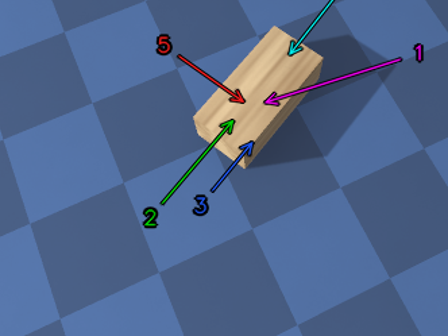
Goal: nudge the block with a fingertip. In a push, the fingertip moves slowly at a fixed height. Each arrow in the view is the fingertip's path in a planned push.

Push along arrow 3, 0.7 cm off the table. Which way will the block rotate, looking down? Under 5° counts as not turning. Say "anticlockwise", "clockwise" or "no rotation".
anticlockwise
